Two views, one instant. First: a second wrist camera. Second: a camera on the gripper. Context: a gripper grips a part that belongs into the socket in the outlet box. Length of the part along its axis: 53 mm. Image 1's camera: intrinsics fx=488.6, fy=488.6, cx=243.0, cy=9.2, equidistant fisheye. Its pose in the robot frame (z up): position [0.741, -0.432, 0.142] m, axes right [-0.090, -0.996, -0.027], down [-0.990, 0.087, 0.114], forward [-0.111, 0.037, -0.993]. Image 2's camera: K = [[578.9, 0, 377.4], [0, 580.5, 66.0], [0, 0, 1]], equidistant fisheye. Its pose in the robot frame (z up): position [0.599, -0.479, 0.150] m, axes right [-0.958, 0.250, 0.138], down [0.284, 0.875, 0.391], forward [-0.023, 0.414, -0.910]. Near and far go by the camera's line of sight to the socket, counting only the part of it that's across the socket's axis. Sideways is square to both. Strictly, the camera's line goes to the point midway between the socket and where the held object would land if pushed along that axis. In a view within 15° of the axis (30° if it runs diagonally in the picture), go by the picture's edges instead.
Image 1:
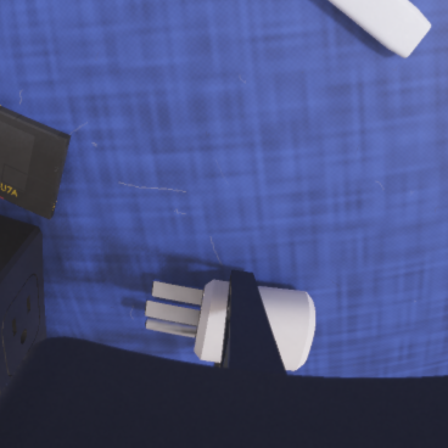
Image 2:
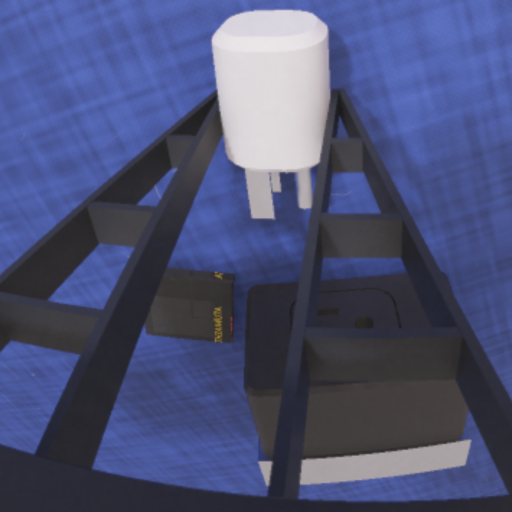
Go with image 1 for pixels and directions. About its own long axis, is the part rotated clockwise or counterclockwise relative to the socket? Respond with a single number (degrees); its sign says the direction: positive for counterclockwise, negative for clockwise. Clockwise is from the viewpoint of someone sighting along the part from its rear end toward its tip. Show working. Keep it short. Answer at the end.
Across its tip, its midline runs from (145, 327) to (149, 289)
Matched to the socket, that would run from (145, 325) to (149, 291)
So it's rolled about 8° clockwise
Answer: -8

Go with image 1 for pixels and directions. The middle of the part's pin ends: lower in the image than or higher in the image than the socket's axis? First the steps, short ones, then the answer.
Tip at (147, 308), socket at (22, 325)
Gap along the axis ≈ 41.1 mm
Pushed straight in, it lands at (31, 278)
Its miss has a component of 47.9 px up in the image
Scale that way ≈ 2.71 px/mm
Offset = 47.9 / 2.71 = 17.7 mm
Answer: Higher
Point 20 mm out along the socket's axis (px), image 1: (77, 342)
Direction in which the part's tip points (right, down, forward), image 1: [-0.99, -0.17, 0.01]
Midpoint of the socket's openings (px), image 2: (345, 325)
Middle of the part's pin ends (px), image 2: (285, 204)
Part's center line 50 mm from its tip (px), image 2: (270, 36)
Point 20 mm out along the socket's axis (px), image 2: (343, 280)
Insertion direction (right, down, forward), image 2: [0.00, 0.92, 0.40]
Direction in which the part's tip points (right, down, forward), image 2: [0.00, 0.92, 0.40]
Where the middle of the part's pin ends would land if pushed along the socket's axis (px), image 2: (297, 304)

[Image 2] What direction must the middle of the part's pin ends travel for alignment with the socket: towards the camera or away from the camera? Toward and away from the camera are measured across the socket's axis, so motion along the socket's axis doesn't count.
Towards

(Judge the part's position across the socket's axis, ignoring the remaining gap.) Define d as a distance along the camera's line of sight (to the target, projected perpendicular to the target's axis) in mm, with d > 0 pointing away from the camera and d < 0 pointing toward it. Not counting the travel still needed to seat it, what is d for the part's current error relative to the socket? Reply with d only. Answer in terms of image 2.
10.4

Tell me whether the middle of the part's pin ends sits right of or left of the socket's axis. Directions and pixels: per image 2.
Left
